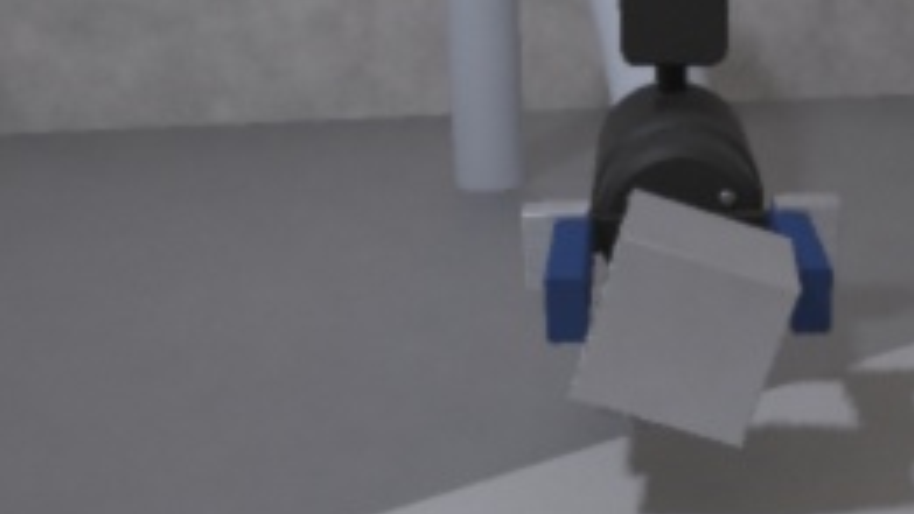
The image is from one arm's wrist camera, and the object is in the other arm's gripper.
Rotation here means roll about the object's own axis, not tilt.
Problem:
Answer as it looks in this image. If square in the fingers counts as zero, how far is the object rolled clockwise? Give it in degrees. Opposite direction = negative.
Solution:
19
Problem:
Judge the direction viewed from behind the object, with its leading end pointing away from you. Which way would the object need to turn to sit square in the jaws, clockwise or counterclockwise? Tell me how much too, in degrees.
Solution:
Clockwise, 19°
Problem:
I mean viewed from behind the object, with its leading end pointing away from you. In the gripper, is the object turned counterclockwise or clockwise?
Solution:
Counterclockwise
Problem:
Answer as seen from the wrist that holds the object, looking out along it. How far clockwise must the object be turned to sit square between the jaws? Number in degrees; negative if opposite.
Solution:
19
